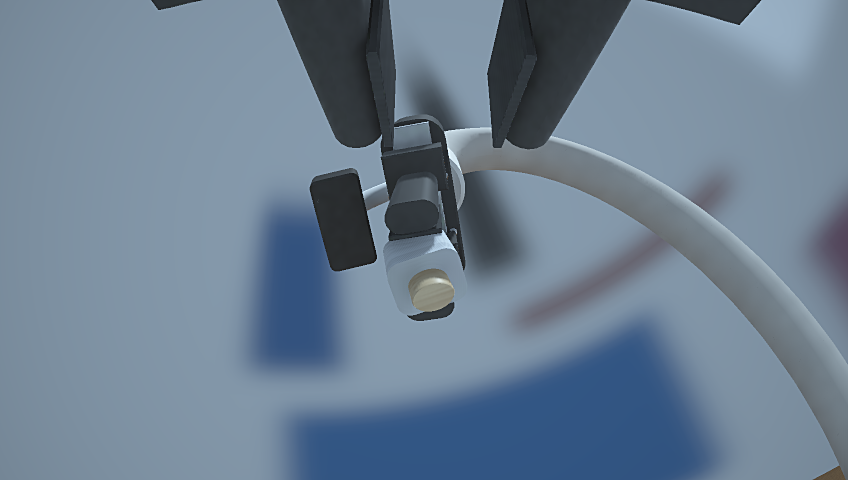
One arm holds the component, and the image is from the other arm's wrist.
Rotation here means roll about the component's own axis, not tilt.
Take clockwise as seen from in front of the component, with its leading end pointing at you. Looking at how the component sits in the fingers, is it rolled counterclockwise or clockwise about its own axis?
counterclockwise
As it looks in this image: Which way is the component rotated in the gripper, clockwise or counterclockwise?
counterclockwise
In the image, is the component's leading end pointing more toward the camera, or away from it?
toward
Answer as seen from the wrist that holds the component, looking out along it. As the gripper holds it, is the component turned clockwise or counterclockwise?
clockwise
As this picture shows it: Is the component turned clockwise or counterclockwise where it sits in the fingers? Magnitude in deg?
counterclockwise, 6°
